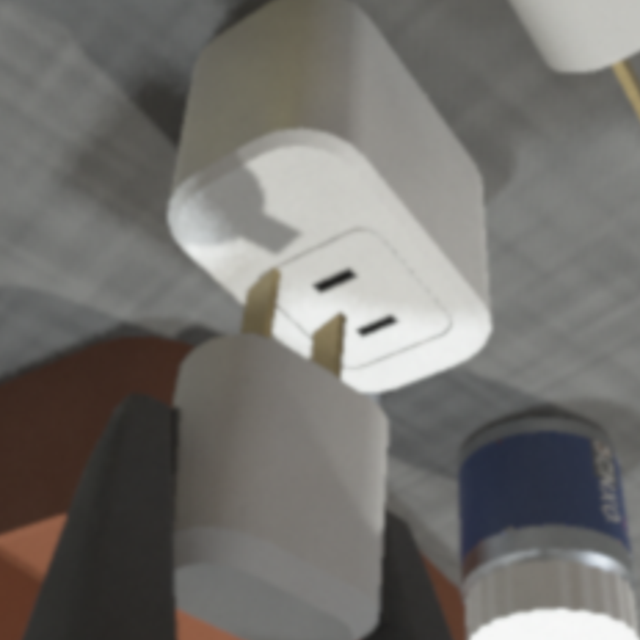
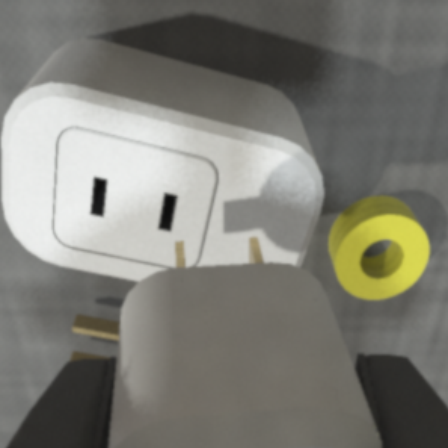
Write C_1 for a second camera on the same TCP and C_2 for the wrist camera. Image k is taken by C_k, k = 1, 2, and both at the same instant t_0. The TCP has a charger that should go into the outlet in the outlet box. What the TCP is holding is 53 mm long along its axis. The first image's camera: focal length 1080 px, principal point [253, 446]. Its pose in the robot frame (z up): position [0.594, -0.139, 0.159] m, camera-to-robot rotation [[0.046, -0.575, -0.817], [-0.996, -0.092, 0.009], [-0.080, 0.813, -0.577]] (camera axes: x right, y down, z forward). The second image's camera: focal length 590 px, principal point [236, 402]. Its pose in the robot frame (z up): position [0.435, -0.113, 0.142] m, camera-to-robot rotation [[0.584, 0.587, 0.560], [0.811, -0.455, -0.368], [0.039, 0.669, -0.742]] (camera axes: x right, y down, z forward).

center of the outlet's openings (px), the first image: [356, 304]
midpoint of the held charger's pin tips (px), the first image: [297, 300]
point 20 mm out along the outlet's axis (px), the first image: [352, 400]
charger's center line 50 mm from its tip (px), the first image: [260, 592]
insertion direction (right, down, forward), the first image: [0.08, -0.81, 0.58]
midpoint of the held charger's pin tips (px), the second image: [217, 254]
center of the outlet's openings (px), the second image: [133, 205]
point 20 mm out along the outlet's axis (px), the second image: [122, 258]
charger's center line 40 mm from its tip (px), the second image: [238, 411]
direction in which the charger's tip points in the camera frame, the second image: [-0.09, -0.67, 0.73]
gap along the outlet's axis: 11.8 mm
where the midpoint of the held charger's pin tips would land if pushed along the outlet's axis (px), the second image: [216, 224]
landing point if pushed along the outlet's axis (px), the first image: [302, 244]
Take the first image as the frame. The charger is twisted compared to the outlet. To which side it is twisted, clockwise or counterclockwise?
Counterclockwise
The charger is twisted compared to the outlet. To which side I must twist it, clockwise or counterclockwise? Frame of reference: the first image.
Clockwise
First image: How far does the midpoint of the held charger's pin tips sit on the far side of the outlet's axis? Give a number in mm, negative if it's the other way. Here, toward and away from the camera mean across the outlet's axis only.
-12.8
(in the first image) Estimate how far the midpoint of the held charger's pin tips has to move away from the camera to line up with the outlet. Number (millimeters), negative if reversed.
12.8
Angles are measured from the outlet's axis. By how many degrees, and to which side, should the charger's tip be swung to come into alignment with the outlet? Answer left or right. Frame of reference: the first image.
2 degrees, left
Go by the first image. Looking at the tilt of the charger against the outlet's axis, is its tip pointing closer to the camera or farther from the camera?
farther
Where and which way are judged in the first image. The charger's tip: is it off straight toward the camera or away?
Away, by 2°.
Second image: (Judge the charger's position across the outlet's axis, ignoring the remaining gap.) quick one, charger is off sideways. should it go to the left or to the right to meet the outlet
to the left
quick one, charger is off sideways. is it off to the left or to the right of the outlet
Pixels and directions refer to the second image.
to the right
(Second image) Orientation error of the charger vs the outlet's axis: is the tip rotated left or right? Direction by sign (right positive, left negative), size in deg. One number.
-3
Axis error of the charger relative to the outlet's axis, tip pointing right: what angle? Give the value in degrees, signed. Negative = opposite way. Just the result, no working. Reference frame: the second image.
-3
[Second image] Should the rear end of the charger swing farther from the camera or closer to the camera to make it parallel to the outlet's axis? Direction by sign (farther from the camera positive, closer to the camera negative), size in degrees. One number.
0
